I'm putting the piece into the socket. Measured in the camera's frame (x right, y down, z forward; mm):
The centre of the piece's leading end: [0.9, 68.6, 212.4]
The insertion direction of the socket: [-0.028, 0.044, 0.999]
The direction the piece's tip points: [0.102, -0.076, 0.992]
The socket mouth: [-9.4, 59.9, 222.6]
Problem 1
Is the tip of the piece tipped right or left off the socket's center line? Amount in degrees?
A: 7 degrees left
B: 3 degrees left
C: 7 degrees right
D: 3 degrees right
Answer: C
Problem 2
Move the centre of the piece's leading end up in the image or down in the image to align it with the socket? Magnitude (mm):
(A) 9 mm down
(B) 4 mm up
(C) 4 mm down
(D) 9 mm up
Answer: D
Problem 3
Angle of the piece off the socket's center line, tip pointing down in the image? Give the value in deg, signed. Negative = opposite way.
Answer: -7
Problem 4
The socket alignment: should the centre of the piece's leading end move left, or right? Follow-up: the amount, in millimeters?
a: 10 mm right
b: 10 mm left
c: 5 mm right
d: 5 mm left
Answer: b
